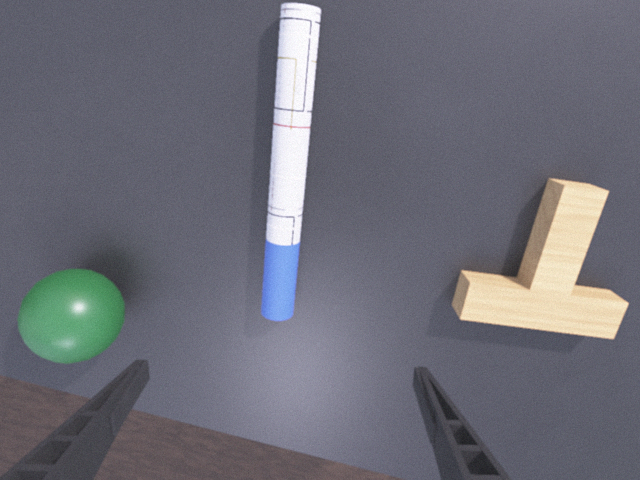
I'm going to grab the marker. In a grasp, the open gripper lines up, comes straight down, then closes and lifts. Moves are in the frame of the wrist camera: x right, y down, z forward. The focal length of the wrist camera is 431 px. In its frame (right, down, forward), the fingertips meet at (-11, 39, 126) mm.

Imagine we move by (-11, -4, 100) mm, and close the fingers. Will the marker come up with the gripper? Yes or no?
Yes

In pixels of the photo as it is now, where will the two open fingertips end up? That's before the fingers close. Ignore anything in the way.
(203, 303) and (350, 307)

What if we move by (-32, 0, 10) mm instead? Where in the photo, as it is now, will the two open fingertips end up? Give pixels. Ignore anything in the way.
(59, 359) and (303, 365)

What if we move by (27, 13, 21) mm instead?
(253, 388) and (480, 393)

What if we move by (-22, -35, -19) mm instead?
(27, 251) and (339, 259)
